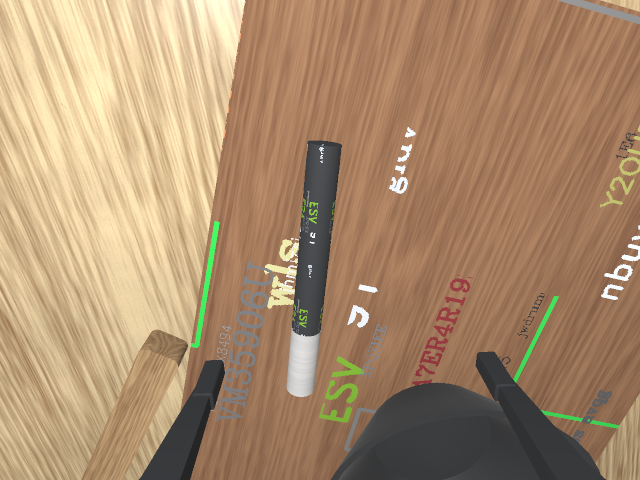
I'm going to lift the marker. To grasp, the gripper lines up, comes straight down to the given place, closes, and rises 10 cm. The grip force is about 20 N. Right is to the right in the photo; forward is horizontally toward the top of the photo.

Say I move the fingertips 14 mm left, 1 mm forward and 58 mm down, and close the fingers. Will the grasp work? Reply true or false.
false

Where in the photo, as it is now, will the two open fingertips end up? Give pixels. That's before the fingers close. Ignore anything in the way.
[218, 293] and [408, 287]

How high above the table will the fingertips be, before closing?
14 mm
